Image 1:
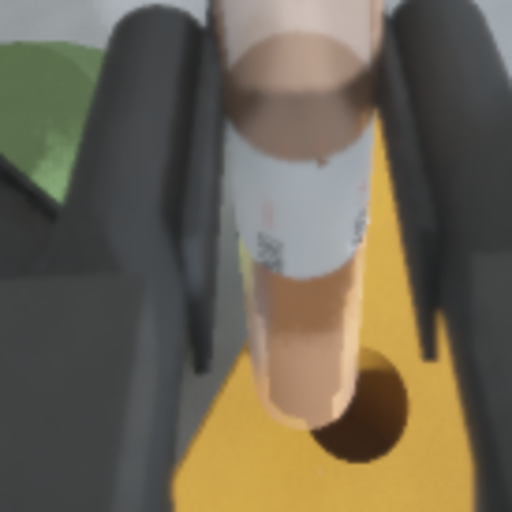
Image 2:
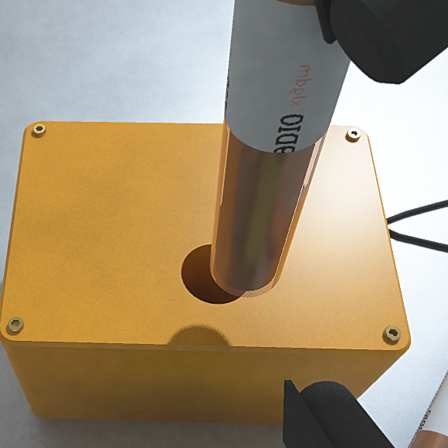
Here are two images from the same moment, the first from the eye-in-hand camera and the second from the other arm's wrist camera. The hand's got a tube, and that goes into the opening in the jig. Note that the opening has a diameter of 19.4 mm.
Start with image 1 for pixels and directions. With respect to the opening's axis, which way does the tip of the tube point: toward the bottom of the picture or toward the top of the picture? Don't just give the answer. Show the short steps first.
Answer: Tip at (304, 375)
50 mm back along its center line: (302, 234)
If it were straight, that would be at (303, 266)
The difference has a component of 32.3 px toward the top of the picture
At about 7.45 px/mm, that's 32.3 / 7.45 = 4.3 mm
Its top leans asin(4.3 / 50) = 5° that way, so its tip points toward the bottom of the picture
=> Down

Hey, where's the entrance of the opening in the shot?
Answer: (355, 402)

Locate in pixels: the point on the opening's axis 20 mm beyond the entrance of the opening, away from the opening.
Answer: (359, 369)

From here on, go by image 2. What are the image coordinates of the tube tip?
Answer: (245, 267)

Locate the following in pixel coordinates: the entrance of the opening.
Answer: (215, 273)

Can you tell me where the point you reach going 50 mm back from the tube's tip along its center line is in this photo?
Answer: (272, 134)

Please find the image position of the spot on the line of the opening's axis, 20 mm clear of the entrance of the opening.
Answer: (225, 233)

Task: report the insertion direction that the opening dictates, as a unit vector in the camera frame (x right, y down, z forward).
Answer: [0.02, 0.48, 0.88]

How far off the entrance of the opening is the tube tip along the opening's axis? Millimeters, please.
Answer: 17.4 mm

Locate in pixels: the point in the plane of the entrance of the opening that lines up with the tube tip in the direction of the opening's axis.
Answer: (234, 299)

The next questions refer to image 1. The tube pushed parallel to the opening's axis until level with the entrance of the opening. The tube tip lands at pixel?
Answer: (304, 403)

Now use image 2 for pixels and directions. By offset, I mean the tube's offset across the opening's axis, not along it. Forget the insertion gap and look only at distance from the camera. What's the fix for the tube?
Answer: Move it away from the camera.

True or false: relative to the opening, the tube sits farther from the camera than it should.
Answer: False

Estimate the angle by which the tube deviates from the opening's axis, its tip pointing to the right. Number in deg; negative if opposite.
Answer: 3

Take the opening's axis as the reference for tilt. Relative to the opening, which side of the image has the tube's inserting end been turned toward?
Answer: Right
